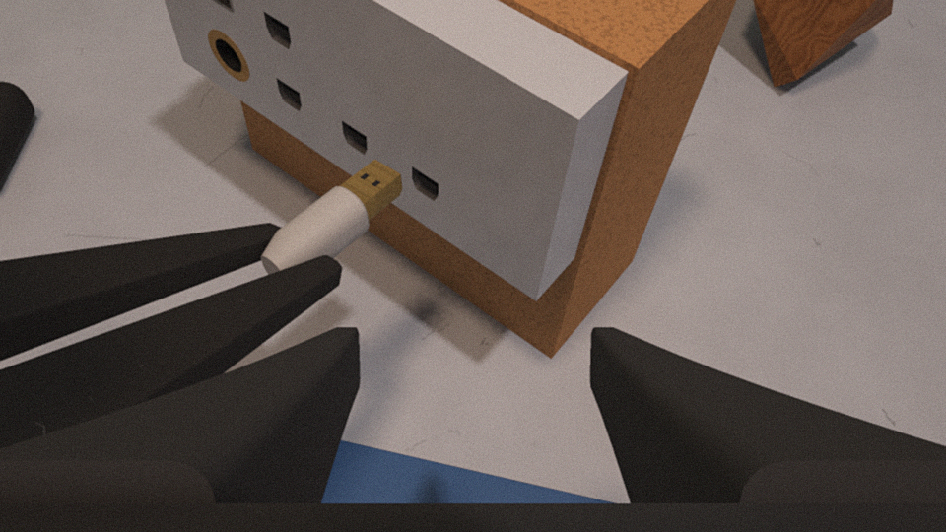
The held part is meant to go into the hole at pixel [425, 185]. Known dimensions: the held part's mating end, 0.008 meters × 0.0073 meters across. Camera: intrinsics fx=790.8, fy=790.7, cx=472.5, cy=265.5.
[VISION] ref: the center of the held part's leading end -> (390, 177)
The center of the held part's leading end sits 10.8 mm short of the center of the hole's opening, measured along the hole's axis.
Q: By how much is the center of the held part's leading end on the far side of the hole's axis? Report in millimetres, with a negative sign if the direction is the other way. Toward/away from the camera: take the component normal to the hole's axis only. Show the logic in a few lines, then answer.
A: Tip at (390, 177), hole at (425, 185)
Gap along the axis ≈ 10.8 mm
Pushed straight in, it lands at (421, 151)
Its miss has a component of 19.4 px nearer to the camera
Scale that way ≈ 2.13 px/mm
Offset = 19.4 / 2.13 = 9.1 mm
Answer: -9.1
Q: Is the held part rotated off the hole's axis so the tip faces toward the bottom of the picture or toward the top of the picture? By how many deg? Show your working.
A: Tip at (390, 177)
30 mm back along its center line: (290, 256)
If it were straight, that would be at (294, 261)
The difference has a component of 5.4 px toward the top of the picture
At about 4.87 px/mm, that's 5.4 / 4.87 = 1.1 mm
Its rear end leans asin(1.1 / 30) = 2° that way, so its tip points toward the bottom of the picture
Answer: Down, 2 degrees
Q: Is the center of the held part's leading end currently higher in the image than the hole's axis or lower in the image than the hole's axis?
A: Higher
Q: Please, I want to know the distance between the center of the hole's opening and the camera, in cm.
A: 19.4 cm
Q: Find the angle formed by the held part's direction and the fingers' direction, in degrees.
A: 26 degrees
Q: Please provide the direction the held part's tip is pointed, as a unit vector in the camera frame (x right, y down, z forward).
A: [0.64, -0.60, 0.48]
